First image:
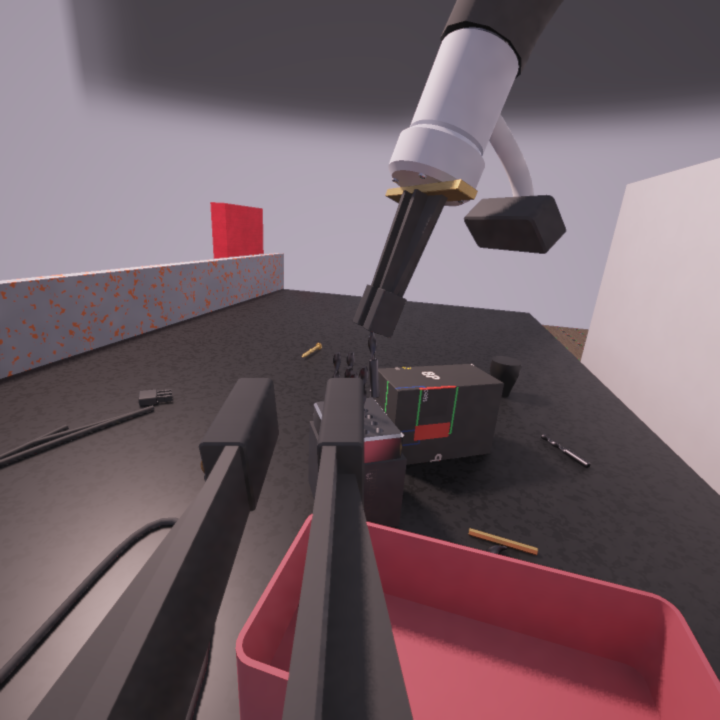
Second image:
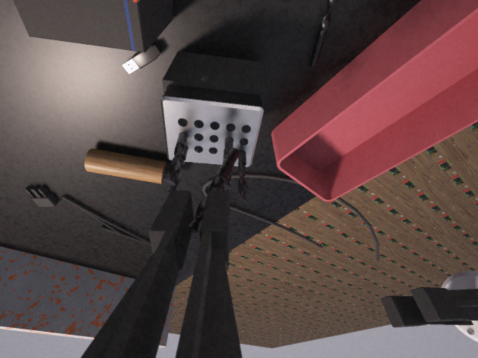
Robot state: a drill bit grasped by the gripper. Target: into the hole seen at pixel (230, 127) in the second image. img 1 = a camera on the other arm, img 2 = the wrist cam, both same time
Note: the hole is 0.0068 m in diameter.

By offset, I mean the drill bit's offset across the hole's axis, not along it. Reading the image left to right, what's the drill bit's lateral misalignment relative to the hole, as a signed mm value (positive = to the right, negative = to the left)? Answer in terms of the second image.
+3.3 mm
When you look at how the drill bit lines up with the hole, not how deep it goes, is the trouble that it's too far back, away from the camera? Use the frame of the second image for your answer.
Yes
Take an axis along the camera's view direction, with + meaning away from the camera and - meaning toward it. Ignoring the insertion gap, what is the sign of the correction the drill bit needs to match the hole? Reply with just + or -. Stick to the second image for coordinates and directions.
-
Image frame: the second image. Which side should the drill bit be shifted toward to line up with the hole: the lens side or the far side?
the lens side
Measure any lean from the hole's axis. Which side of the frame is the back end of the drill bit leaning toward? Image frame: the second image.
Left
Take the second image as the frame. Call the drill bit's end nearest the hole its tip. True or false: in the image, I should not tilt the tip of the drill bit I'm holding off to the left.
False
